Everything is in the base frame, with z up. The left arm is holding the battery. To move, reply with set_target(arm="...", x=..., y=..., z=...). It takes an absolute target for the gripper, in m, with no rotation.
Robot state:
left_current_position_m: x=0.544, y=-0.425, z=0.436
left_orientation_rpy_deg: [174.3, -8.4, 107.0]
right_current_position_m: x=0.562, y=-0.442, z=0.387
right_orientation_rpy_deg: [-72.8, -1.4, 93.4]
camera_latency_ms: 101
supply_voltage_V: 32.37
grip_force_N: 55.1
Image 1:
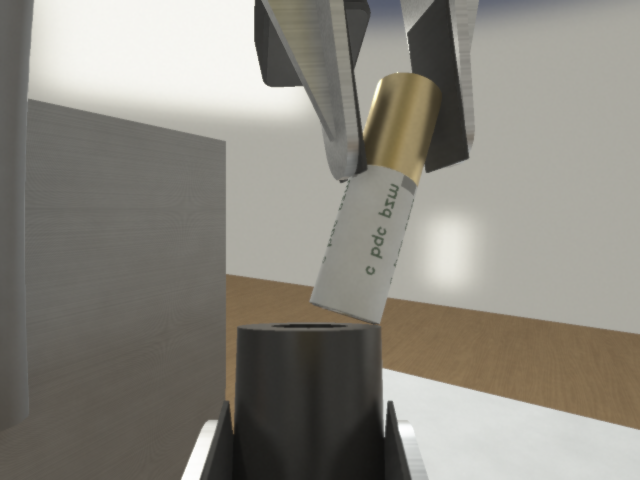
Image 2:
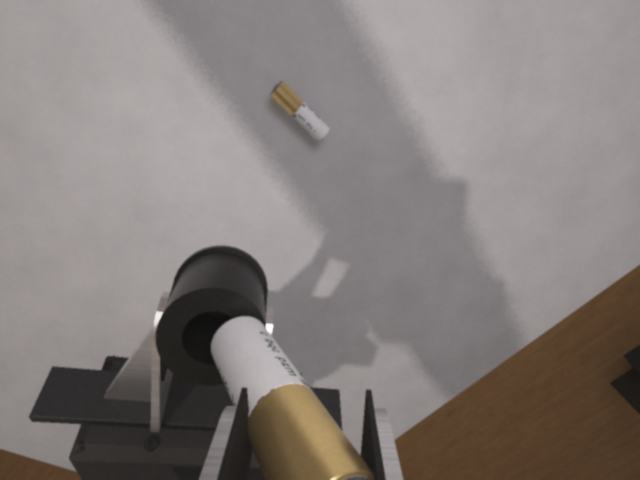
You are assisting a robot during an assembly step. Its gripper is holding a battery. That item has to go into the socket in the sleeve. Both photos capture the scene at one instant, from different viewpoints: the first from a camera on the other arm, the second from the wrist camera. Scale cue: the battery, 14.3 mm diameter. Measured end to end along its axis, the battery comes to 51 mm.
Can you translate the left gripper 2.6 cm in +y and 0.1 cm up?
set_target(arm="left", x=0.544, y=-0.399, z=0.437)

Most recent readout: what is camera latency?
101 ms
